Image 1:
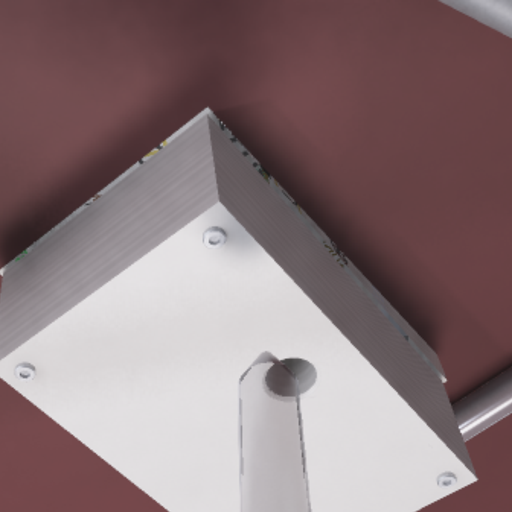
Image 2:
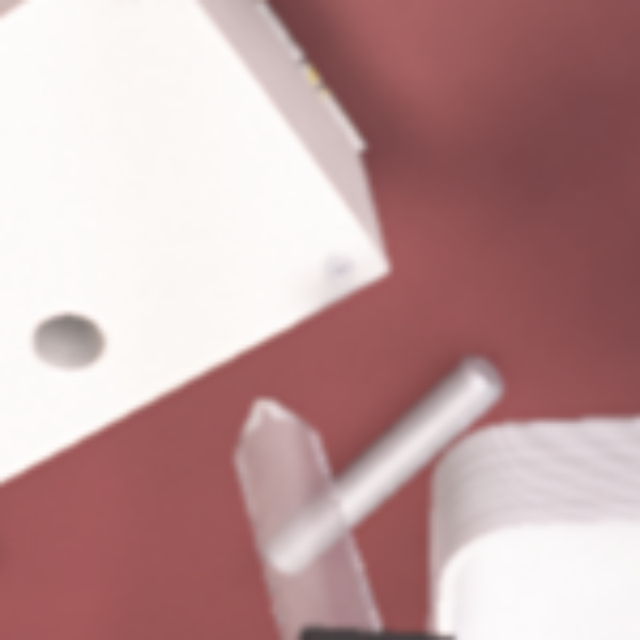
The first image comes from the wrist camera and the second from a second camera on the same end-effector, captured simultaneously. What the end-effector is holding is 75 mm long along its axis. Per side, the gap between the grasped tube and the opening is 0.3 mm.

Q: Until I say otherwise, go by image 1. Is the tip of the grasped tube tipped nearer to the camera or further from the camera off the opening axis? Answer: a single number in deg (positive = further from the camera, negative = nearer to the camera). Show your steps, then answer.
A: Tip at [266, 357]
30 mm back along its center line: [272, 461]
If it were straight, that would be at [285, 474]
The difference has a component of 14.1 px nearer to the camera
At about 4.3 px/mm, that's 14.1 / 4.3 = 3.3 mm
Its back end leans asin(3.3 / 30) = 6° that way, so its tip points further from the camera
Final answer: 6

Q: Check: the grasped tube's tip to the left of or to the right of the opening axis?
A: left

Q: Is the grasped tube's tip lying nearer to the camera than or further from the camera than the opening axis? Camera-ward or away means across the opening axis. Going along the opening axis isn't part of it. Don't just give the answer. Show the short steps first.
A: Image 1: tip at [266, 357], opening at [291, 379]
Image 2: tip at [264, 408], opening at [68, 346]
Let g be the gap along the axis, d the offset away from image 1's camera, and s the offset to the right in image 1
s ≈ -4.1 mm
In image 1 it looks -5.0 mm out along the axis: 0.66 g + 0.75 d + 0.01 s = -5.0
In image 2 it looks 26.2 mm across the axis (right is positive): -0.98 d + 0.2 s = 26.2
Solving: g = 23.8 mm, d = -27.6 mm
Final answer: nearer

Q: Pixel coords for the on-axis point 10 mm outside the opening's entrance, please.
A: [297, 410]

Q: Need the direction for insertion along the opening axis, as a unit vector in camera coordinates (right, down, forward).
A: [0.00, -0.67, 0.74]

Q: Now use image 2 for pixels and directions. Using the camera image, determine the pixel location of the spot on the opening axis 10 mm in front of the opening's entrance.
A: [66, 388]

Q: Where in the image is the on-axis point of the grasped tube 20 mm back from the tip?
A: [293, 504]

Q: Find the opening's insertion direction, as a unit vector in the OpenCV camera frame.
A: [0.00, -0.67, 0.74]

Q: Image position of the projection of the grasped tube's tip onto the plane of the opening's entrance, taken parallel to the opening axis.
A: [252, 303]

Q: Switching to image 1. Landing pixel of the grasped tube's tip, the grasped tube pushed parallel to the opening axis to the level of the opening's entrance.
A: [253, 282]

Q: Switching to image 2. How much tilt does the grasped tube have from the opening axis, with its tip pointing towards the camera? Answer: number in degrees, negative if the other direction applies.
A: -4
